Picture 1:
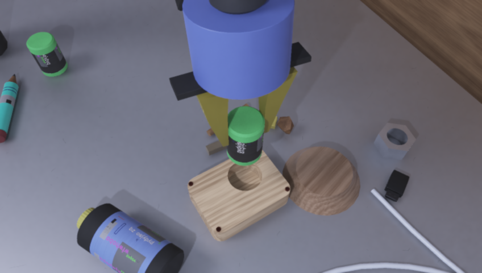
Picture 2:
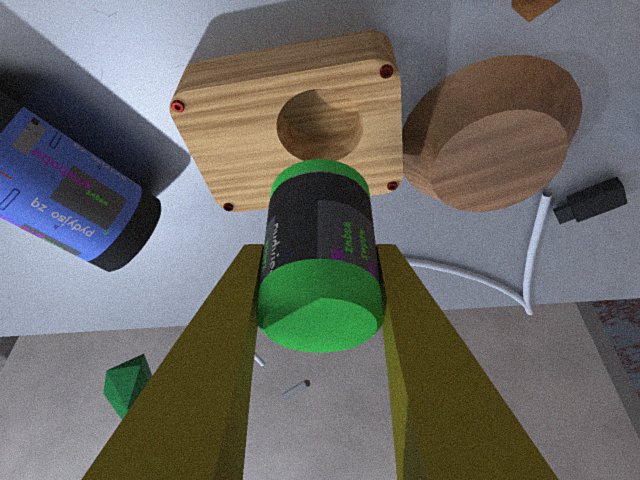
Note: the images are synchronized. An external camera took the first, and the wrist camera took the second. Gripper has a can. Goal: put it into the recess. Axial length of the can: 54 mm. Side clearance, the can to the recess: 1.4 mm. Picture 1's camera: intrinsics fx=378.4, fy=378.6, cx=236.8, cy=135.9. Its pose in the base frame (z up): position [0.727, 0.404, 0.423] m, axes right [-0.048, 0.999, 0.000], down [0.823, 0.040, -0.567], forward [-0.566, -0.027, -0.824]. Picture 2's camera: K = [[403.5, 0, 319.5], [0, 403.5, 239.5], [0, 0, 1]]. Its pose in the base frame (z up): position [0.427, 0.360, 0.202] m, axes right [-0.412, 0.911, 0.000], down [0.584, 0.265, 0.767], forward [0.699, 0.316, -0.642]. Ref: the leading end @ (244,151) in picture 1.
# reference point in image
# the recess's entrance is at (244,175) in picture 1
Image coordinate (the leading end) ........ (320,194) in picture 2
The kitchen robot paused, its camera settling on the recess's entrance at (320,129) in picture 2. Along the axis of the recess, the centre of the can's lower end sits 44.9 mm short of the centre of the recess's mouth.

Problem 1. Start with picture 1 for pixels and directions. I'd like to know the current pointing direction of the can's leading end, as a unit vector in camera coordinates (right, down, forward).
[0.00, 0.57, 0.82]

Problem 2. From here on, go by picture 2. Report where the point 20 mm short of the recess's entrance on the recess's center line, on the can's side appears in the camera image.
(320,158)

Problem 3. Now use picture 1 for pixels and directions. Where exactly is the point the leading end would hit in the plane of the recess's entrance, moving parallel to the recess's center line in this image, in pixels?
(243,172)

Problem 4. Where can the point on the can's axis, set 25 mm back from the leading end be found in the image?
(244,137)

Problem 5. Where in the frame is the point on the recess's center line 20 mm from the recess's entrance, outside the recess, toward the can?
(245,166)

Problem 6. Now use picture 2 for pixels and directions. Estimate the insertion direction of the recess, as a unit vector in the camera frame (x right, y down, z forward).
[0.00, -0.77, 0.64]

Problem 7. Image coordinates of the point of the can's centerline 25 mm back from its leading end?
(320,248)

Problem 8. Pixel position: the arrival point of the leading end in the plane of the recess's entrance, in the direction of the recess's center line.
(320,122)

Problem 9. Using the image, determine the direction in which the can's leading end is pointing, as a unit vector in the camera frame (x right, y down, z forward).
[0.00, -0.77, 0.64]

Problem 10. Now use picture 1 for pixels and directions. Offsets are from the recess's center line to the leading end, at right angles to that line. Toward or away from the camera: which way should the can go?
Toward the camera

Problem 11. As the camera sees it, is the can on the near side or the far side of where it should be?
the far side
